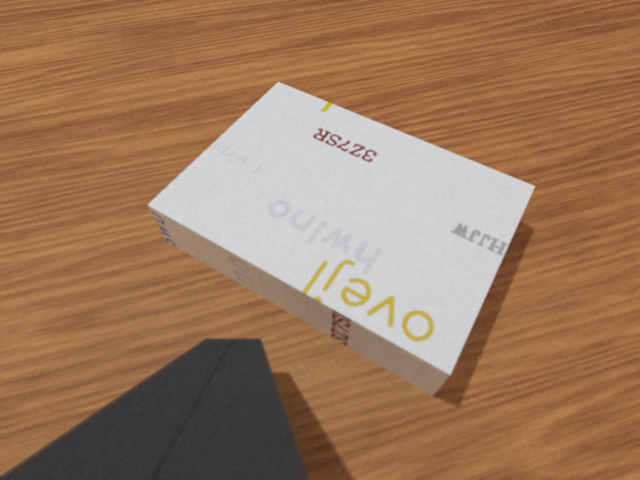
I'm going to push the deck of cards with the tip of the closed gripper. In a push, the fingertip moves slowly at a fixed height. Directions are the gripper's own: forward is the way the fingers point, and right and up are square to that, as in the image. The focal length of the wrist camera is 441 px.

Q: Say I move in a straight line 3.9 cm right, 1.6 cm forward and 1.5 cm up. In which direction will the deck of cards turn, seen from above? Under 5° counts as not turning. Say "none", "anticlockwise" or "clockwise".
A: anticlockwise

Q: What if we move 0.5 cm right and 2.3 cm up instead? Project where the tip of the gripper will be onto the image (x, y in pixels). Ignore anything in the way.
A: [257, 265]

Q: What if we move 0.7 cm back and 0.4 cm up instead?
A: [229, 368]

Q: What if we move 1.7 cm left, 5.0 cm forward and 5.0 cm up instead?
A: [200, 130]

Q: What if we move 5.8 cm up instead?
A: [222, 88]
